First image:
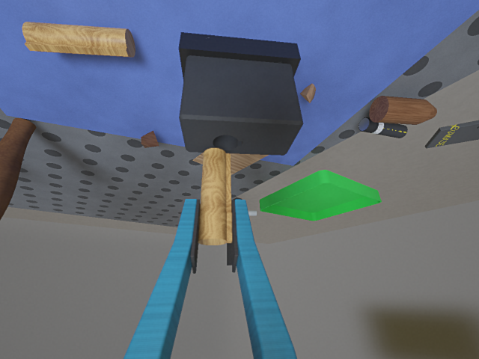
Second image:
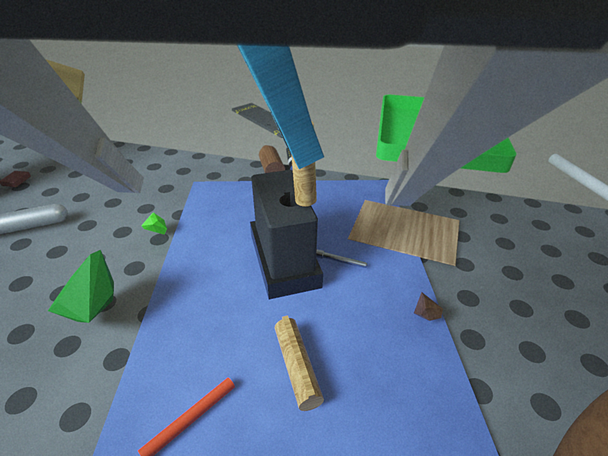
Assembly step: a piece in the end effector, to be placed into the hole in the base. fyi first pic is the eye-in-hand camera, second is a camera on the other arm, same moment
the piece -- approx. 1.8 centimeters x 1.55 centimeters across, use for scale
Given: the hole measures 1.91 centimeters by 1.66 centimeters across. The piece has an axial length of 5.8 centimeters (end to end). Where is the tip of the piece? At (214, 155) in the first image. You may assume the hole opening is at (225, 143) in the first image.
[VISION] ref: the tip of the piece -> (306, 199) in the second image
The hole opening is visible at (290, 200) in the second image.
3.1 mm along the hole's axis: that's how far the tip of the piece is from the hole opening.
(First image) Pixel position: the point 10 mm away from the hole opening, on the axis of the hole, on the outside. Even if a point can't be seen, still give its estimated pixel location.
(225, 156)

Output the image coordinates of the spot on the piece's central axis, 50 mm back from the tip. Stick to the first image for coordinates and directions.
(213, 228)

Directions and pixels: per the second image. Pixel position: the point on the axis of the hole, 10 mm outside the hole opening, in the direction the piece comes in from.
(290, 188)

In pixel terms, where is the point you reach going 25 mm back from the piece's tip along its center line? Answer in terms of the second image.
(304, 169)

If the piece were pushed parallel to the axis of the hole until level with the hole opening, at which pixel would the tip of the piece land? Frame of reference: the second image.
(306, 203)

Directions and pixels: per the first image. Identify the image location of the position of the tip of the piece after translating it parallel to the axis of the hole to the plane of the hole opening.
(215, 151)

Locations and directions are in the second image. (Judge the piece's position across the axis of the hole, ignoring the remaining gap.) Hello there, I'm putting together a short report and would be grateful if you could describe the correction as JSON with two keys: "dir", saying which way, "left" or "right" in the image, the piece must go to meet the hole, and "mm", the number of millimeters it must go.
{"dir": "left", "mm": 11.4}

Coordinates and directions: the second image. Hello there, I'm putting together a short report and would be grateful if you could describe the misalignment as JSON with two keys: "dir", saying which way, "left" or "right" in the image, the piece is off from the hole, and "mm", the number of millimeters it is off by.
{"dir": "right", "mm": 11.4}

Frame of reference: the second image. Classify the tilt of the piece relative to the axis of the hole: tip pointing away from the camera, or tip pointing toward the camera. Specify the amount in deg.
Away, 1 deg

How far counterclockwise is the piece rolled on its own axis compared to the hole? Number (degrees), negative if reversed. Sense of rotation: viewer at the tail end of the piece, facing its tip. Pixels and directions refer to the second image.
0

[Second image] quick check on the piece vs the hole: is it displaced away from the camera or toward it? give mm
toward the camera, 3.9 mm

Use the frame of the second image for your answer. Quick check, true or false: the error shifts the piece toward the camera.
True
